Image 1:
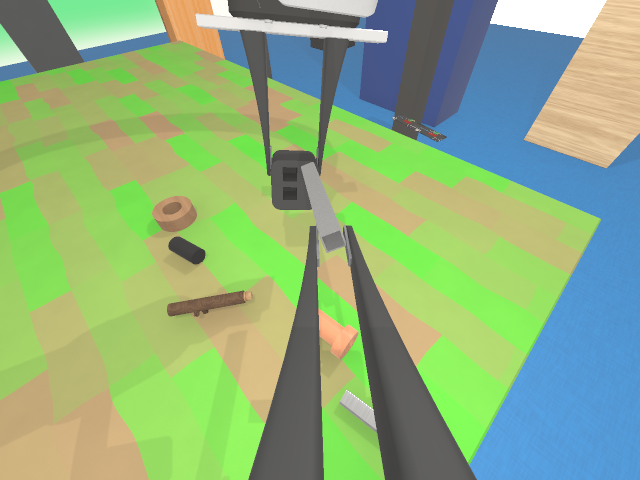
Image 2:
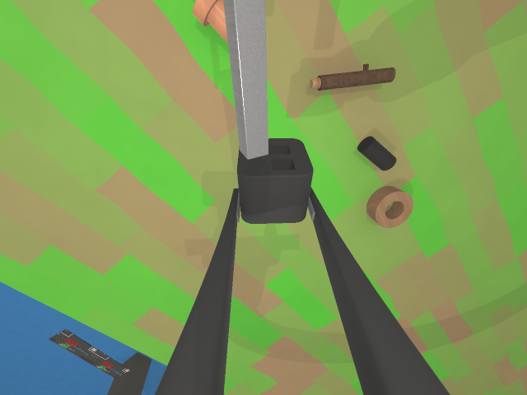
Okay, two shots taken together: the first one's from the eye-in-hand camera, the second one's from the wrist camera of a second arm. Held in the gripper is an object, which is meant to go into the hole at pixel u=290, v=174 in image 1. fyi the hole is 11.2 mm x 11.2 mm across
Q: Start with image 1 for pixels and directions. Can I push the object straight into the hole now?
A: Not yet. Roll the object 23° clockwise, as seen from its rear end. Shift the object 15 mm left and 5 mm to the far side. Then guide it straight in.
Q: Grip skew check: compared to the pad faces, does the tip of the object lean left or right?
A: left
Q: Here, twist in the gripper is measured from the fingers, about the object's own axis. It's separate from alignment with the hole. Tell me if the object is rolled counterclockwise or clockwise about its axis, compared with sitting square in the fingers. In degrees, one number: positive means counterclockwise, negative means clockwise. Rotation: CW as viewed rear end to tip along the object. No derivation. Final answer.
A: 20
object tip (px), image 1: (309, 170)
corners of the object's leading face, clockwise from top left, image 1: (300, 166), (313, 161), (318, 173), (305, 178)
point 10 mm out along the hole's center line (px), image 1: (290, 178)
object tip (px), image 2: (254, 152)
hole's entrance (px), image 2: (282, 164)
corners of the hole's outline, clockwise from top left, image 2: (270, 158), (292, 158), (295, 169), (272, 170)
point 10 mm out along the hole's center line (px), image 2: (283, 145)
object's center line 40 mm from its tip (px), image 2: (246, 41)
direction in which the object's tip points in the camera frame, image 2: [0.04, 0.78, 0.62]
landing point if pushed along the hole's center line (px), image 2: (254, 172)
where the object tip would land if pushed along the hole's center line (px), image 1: (308, 165)
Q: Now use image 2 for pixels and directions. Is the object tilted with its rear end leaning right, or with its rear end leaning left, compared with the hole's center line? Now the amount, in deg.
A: left, 2°
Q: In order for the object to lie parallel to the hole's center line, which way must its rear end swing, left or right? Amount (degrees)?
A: right, 2°
